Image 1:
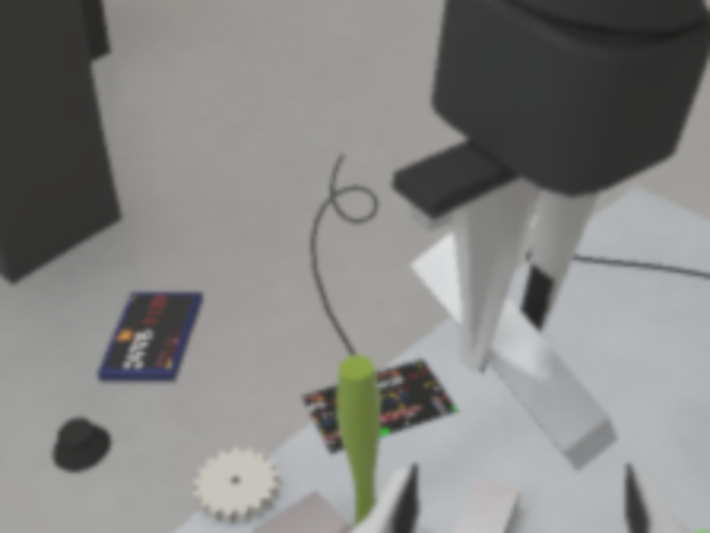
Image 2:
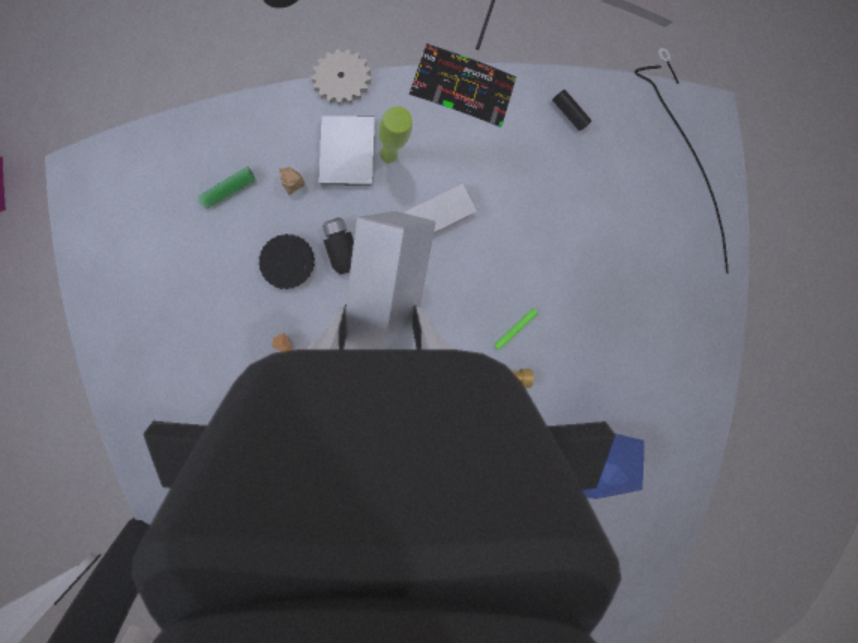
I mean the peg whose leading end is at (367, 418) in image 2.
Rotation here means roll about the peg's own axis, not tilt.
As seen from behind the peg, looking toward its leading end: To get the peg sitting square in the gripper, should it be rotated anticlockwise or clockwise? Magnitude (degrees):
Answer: anticlockwise, 30 deg
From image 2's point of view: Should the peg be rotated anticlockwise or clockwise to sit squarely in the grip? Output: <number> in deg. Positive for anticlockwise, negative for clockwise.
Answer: +30
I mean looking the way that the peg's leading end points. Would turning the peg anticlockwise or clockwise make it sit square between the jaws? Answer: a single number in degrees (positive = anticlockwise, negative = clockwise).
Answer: +30
